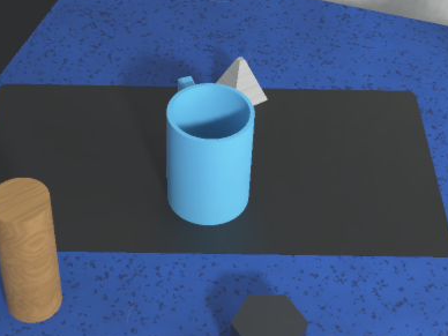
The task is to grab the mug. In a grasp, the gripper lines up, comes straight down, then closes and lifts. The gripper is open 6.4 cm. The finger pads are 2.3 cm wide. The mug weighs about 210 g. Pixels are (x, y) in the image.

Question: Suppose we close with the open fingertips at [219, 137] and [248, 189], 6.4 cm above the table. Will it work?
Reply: Yes
